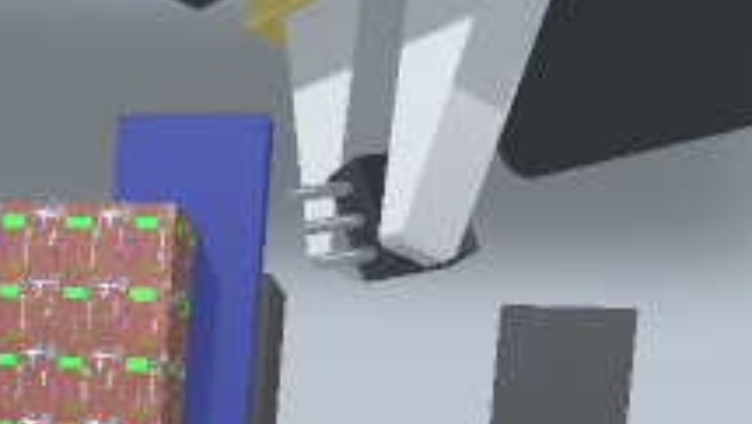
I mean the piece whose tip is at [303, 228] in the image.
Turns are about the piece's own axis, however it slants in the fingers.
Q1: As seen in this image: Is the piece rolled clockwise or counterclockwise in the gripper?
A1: counterclockwise
